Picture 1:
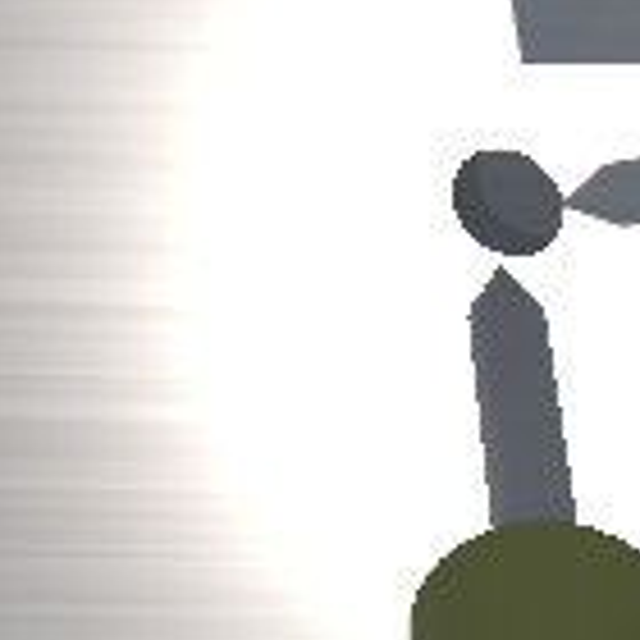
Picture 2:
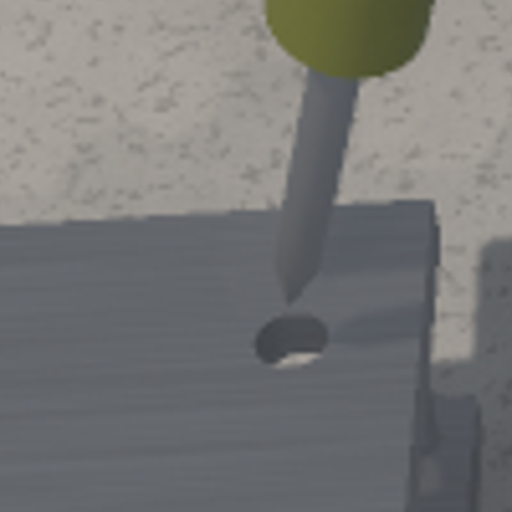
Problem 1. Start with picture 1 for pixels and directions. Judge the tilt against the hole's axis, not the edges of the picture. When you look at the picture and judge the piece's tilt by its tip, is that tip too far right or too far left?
The tip is too far left.
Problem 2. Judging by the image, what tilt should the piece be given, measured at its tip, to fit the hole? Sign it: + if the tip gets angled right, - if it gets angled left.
17°
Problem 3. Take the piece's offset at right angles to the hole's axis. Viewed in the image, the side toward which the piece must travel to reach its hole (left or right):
Left
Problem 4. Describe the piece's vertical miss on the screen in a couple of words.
Too far down
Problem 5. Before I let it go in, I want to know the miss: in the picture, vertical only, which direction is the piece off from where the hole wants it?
Down
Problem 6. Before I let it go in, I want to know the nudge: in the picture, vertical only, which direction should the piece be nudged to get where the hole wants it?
Up
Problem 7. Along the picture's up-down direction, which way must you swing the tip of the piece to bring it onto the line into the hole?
Downward
